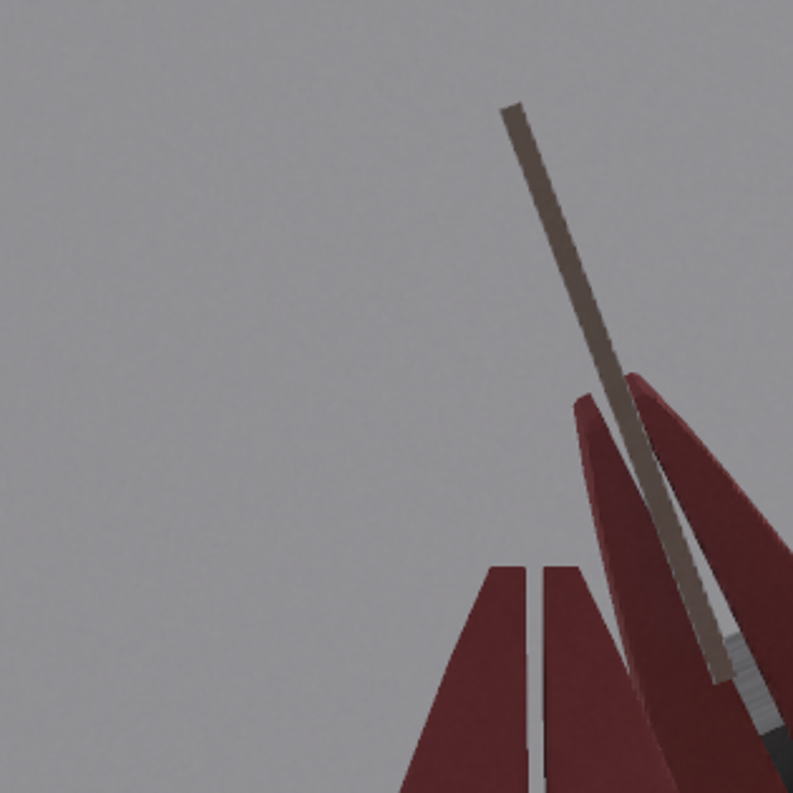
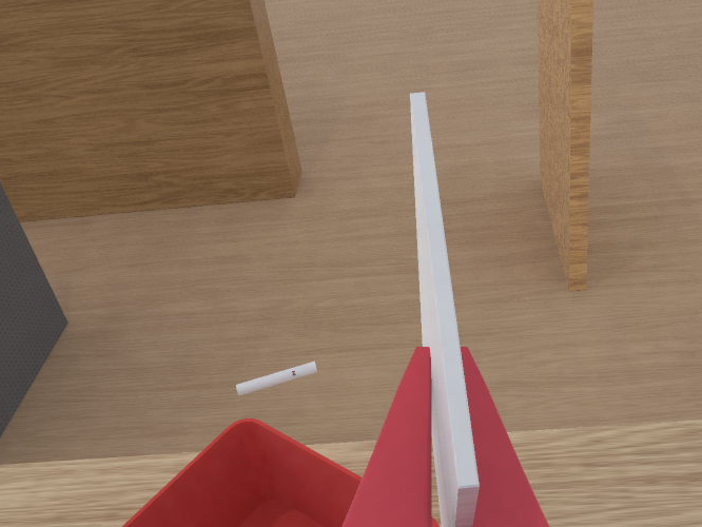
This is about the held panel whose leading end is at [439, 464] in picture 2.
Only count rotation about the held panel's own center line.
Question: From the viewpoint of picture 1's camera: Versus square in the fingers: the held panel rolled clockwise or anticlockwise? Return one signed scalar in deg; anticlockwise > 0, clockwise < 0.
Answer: -6
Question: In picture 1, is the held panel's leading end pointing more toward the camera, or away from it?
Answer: Toward
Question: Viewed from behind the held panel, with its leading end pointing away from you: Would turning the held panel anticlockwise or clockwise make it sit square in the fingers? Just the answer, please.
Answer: Clockwise
